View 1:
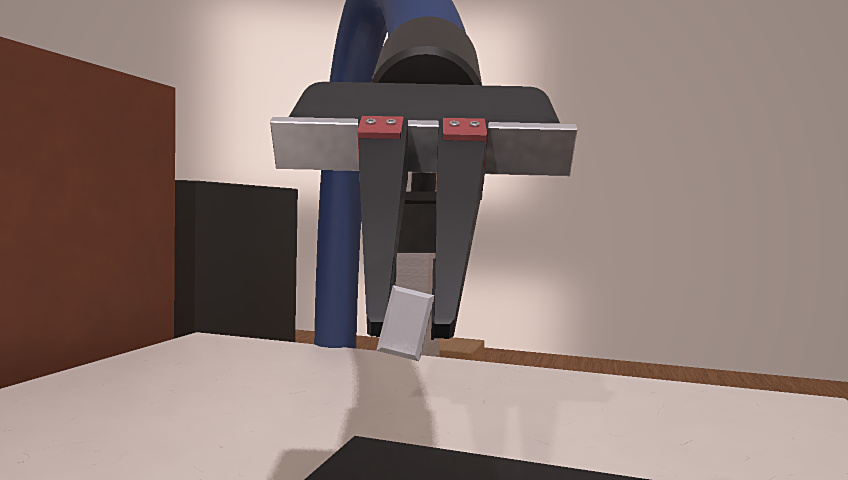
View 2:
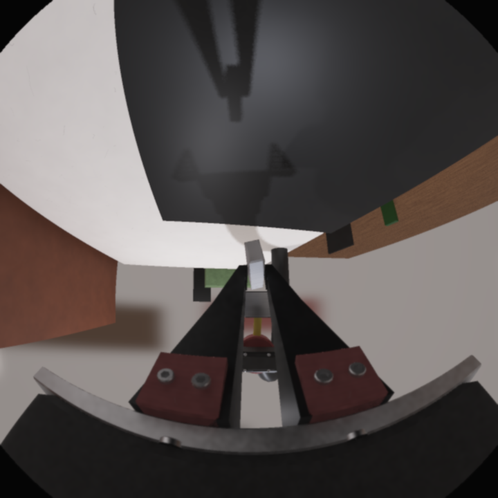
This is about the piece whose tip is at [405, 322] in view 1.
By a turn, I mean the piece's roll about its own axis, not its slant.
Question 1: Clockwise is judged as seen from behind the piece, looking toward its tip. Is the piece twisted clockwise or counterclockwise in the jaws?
counterclockwise
